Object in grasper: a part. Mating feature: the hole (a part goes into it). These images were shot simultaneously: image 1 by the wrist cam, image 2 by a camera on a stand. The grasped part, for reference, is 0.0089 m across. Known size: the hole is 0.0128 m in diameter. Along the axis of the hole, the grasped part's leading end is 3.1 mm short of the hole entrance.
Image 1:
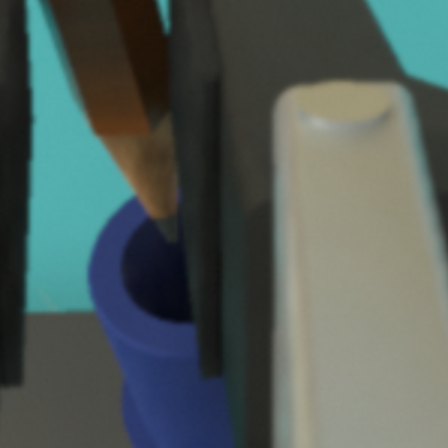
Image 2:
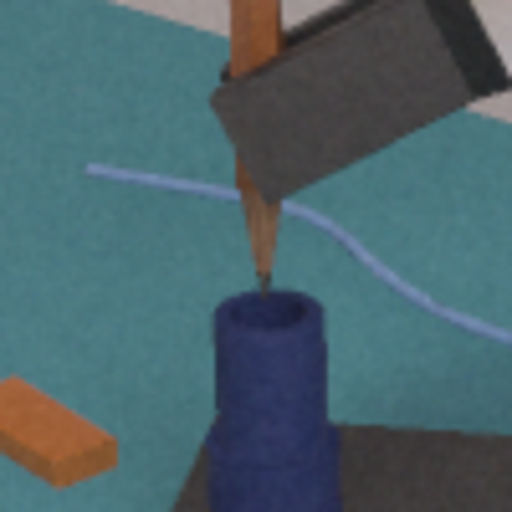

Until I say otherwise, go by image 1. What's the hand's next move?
It's lined up and straight, so push it straight in.

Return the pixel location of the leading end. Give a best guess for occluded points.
(172, 238)

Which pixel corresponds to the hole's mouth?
(191, 260)

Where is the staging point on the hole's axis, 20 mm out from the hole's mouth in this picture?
(146, 126)

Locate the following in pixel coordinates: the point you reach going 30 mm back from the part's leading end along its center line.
(103, 18)

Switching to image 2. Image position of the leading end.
(264, 298)

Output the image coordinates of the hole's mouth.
(268, 312)

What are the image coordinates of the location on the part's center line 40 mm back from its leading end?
(258, 74)

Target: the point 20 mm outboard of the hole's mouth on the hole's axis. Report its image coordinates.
(265, 203)

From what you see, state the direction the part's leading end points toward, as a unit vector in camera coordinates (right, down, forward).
[0.07, 0.86, 0.50]

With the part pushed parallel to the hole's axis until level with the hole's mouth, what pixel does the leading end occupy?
(265, 315)

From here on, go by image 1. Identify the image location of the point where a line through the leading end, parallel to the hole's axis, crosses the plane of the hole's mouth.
(178, 256)
